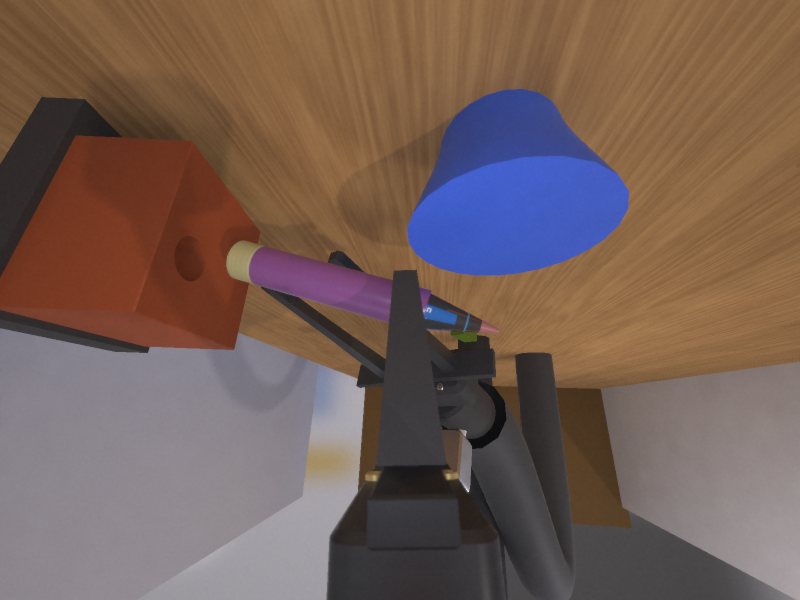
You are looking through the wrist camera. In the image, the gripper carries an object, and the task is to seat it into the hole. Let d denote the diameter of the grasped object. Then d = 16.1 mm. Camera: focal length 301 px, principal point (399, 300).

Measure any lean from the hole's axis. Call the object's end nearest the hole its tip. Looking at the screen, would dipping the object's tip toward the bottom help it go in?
Yes
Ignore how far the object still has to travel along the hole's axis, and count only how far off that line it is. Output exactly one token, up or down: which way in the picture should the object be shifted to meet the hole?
down
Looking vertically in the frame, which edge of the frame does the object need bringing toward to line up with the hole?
The bottom edge
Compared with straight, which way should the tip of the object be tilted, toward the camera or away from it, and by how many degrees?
Toward the camera, 9.6°
